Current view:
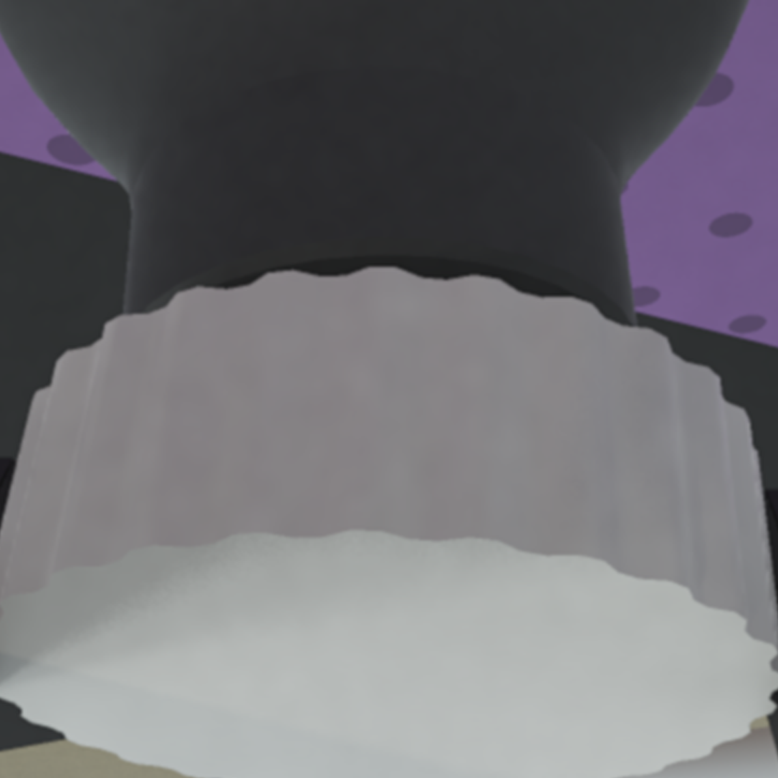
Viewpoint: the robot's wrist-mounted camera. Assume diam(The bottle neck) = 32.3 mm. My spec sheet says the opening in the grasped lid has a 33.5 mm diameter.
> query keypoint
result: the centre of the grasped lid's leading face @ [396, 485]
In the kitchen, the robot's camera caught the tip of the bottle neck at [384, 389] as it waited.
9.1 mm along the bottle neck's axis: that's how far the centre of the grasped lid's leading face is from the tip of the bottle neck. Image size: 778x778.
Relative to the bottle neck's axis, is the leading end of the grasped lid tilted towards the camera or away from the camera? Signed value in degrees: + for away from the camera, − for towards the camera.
6

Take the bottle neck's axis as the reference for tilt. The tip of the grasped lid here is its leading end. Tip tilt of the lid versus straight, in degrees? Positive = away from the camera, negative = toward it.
+6°

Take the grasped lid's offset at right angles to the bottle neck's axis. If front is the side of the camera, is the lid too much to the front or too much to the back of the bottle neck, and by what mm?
Too much to the front, 6.4 mm.

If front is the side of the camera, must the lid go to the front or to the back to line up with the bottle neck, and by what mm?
To the back, 6.4 mm.

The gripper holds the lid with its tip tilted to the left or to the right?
The tip is tilted to the right.

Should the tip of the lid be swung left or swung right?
It should be swung left.

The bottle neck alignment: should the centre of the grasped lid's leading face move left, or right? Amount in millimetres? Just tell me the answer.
0.6 mm left
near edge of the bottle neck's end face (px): [379, 255]
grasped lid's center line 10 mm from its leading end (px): [387, 662]
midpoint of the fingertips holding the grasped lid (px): [394, 518]
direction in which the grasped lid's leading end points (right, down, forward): [0.01, -0.84, 0.54]
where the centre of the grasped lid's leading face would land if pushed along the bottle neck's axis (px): [392, 339]
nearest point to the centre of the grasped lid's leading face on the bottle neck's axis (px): [387, 526]
